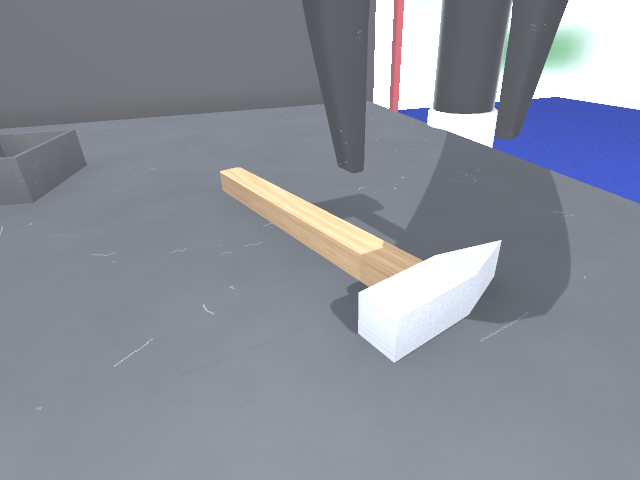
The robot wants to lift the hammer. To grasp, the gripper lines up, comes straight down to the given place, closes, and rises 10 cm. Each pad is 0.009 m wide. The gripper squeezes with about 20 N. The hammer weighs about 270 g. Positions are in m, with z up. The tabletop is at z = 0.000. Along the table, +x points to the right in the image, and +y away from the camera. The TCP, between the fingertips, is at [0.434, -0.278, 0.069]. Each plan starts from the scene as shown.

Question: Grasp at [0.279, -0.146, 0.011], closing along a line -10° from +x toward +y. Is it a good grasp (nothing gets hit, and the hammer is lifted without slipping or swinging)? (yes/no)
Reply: no

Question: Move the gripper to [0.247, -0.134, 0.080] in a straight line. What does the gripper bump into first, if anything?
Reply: Nothing

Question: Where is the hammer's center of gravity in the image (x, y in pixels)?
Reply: [404, 279]

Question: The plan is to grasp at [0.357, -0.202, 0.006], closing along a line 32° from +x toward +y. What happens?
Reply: It swings in the fingers, since they grip too far from its center of mass.

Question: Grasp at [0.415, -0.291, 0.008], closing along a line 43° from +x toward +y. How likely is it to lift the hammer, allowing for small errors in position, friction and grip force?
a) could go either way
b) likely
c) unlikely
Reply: b

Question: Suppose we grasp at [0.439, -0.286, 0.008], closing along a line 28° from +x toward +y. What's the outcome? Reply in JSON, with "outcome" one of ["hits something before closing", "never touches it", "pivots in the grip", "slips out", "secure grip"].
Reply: {"outcome": "hits something before closing"}

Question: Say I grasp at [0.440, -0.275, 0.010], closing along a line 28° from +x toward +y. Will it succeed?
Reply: Yes.

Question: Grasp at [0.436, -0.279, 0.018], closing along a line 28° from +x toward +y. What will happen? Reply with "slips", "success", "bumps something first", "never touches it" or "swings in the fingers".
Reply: slips

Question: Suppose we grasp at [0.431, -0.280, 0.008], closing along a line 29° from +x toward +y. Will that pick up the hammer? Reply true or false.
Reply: true
